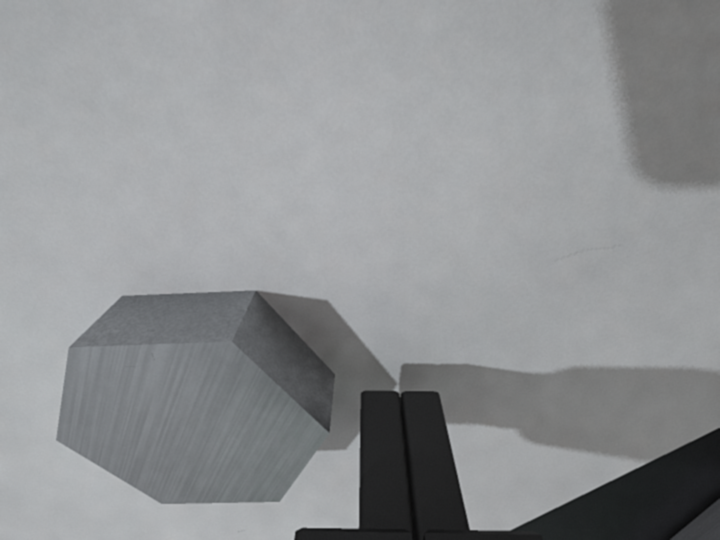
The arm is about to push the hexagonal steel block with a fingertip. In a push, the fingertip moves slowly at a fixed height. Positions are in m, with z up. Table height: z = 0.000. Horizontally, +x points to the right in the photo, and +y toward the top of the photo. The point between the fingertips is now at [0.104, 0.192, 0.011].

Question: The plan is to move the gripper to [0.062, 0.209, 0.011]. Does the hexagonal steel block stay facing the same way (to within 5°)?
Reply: No.
